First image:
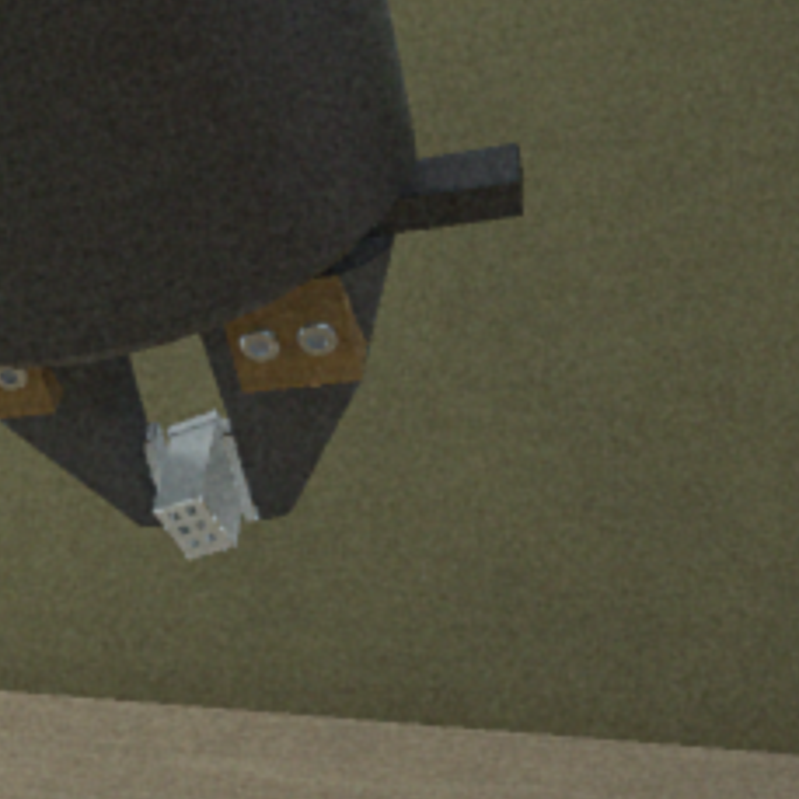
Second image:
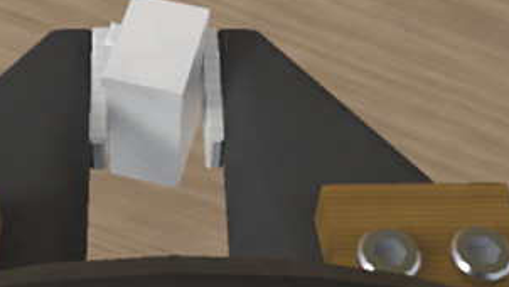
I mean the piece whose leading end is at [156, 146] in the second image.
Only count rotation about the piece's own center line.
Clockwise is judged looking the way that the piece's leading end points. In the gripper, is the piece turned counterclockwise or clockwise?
clockwise
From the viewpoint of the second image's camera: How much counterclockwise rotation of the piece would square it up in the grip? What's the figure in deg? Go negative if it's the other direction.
16
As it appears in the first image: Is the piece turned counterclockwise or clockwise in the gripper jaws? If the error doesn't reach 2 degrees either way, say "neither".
counterclockwise
